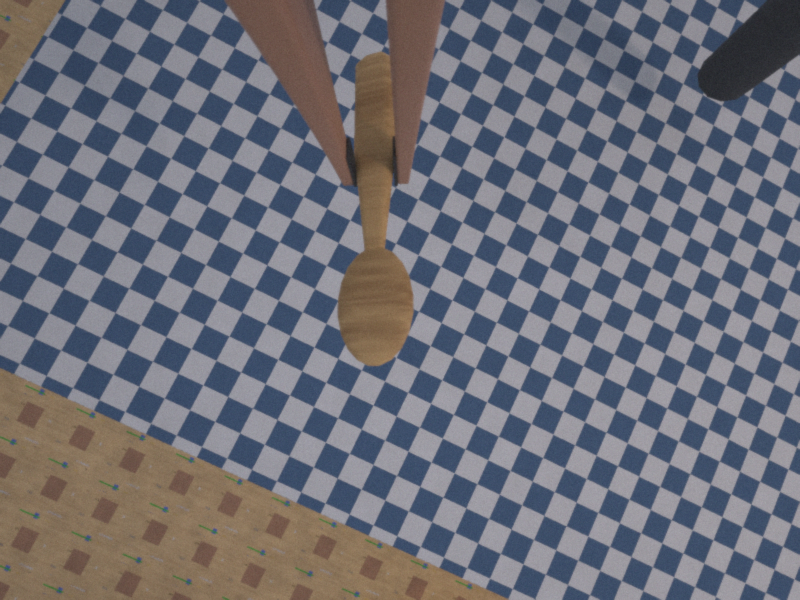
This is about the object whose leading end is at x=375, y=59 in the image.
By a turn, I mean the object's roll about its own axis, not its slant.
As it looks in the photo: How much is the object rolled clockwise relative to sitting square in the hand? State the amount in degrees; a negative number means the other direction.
-14
